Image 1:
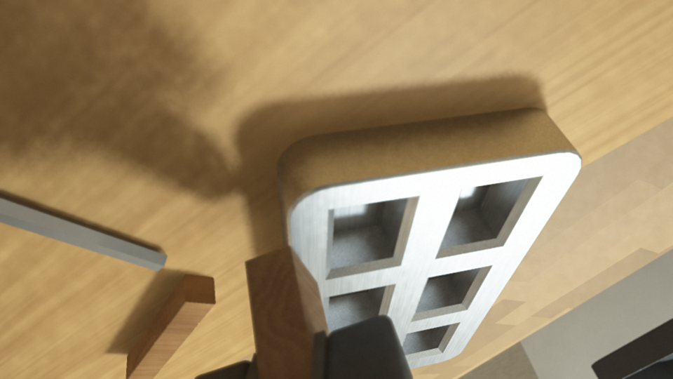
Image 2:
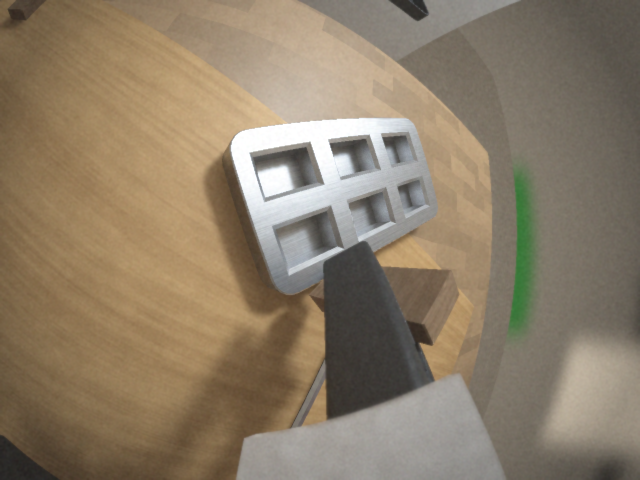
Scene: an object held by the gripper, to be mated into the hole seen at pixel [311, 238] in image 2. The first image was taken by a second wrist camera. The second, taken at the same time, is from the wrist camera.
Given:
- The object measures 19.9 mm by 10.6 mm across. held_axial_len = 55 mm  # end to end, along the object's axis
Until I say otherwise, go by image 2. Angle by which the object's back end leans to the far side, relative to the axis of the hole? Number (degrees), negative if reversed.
+1
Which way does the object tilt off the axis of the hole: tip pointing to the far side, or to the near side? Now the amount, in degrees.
1 degree to the near side
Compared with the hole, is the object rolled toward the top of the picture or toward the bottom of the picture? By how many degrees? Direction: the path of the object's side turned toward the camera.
18 degrees down
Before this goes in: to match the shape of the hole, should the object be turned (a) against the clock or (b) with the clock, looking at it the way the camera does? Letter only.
b
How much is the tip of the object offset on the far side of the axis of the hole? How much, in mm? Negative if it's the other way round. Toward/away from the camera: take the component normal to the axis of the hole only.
+9.1
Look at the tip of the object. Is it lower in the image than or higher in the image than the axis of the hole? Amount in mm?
20.3 mm lower
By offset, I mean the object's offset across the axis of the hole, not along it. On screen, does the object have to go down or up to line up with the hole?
Up
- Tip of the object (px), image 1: (283, 271)
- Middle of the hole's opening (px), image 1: (369, 241)
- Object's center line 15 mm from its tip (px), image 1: (294, 332)
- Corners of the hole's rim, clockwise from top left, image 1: (336, 213), (411, 201), (395, 263), (332, 275)
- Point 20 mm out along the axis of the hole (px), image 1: (393, 314)
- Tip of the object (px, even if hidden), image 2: (329, 287)
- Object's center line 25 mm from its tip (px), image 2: (370, 295)
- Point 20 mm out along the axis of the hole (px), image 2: (338, 236)
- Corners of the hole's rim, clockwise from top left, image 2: (277, 229), (329, 210), (340, 246), (291, 269)
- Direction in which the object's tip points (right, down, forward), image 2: [-0.56, 0.03, 0.83]
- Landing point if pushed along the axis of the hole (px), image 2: (323, 285)
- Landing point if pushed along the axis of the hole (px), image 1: (280, 253)
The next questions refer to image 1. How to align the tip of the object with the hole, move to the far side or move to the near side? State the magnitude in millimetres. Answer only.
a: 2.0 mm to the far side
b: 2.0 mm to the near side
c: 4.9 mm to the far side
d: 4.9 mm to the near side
c
